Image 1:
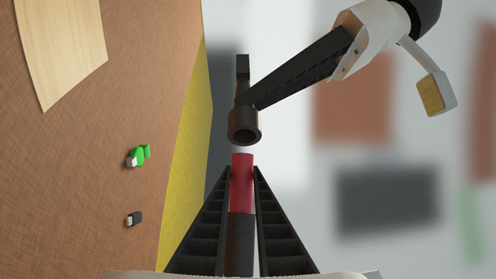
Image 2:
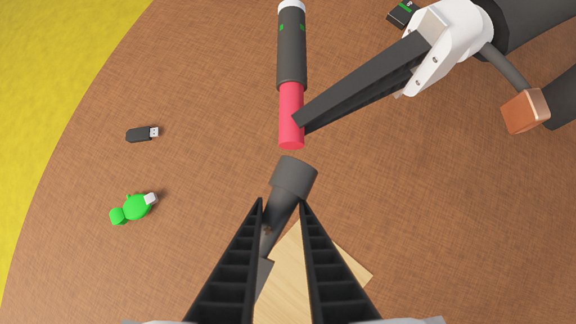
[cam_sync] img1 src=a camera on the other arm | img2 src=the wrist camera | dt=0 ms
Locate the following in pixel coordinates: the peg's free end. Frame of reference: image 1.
[242, 154]
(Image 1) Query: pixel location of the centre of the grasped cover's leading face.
[244, 136]
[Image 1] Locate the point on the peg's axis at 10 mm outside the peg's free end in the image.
[243, 141]
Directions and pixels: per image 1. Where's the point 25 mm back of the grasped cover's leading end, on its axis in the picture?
[243, 111]
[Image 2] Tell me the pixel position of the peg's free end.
[291, 145]
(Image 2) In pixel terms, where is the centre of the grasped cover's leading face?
[299, 164]
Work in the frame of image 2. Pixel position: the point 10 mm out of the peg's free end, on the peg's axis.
[291, 161]
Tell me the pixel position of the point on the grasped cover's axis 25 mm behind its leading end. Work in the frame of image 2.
[282, 202]
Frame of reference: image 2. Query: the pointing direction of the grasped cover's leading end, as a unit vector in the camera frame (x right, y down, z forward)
[0.41, -0.89, 0.20]
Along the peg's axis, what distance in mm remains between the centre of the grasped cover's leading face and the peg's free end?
12 mm
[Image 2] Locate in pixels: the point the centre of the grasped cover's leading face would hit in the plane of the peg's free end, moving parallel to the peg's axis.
[299, 145]
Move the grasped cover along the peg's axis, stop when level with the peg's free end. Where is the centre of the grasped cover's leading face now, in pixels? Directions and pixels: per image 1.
[243, 153]
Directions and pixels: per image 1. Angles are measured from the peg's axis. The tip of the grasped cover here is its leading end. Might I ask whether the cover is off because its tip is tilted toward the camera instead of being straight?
Yes
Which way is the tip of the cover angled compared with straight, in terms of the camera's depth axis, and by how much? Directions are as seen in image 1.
Toward the camera, 24°
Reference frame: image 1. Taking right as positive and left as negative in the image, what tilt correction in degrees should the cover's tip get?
-3°
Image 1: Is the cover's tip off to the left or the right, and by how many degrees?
The right, 3°
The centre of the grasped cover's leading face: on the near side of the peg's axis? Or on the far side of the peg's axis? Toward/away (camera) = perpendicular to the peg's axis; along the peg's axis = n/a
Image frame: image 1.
near side
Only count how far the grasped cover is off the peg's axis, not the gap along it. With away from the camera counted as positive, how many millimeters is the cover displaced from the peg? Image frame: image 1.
-5 mm
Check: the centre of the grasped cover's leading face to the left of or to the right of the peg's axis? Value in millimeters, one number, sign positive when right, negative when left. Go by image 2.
5
